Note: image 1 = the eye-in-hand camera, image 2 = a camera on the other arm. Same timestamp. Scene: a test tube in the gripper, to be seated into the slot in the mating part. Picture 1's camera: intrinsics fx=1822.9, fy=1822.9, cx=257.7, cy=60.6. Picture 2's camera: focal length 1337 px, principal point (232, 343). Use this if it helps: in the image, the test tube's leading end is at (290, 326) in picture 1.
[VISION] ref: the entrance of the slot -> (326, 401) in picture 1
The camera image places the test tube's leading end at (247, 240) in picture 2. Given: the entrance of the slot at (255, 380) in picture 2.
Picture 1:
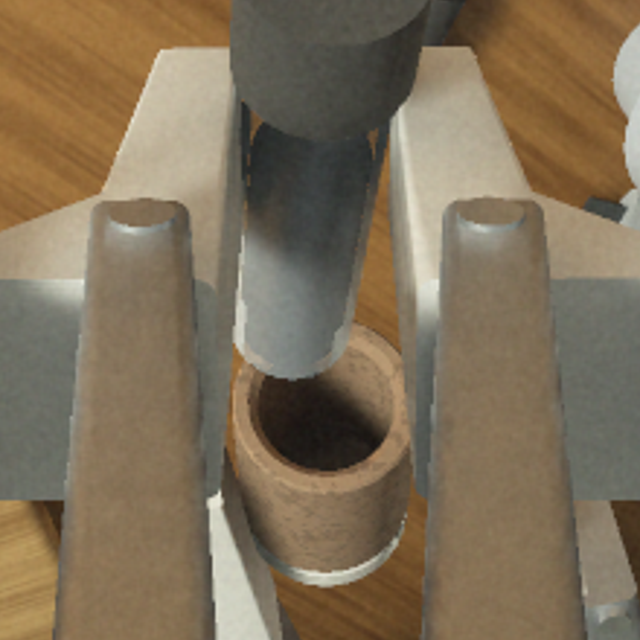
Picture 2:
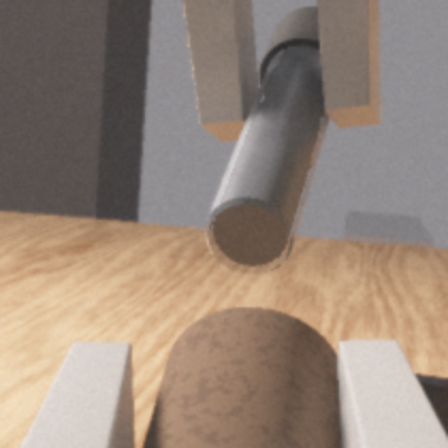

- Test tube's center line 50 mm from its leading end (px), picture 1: (320, 80)
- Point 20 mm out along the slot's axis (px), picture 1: (327, 333)
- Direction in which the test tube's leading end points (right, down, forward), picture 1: [-0.04, 0.54, 0.84]
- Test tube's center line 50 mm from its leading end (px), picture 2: (299, 88)
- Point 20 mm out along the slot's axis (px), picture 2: (272, 293)
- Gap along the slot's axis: 29 mm
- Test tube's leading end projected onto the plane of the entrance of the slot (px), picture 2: (219, 360)
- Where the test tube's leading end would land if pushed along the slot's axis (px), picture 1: (292, 428)

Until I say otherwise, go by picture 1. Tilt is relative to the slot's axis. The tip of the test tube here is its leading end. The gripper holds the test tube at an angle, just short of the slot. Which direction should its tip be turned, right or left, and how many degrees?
Right, 3.5 degrees

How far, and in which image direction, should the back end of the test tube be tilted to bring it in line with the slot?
3.5° to the left

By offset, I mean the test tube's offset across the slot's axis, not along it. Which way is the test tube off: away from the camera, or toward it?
toward

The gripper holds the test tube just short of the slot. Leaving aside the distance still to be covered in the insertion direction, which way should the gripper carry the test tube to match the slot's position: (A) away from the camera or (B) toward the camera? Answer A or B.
A

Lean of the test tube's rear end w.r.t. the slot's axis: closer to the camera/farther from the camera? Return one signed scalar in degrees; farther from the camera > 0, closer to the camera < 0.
-0.3

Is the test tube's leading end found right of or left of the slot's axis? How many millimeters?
Left, 4 mm

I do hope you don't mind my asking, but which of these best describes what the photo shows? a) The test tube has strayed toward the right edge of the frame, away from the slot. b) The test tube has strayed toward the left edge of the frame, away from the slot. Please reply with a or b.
b
